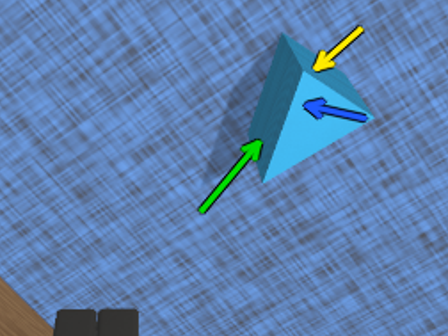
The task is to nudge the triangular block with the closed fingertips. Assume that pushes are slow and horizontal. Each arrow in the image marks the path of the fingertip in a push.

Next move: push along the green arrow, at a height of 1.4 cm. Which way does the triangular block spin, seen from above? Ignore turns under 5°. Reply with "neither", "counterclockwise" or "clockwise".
neither
